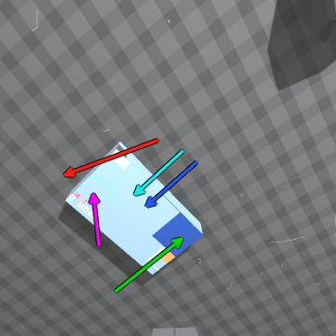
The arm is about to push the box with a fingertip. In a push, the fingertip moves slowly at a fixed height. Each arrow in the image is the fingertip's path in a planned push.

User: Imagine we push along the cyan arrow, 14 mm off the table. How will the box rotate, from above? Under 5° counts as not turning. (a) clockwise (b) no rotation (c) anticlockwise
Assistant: c
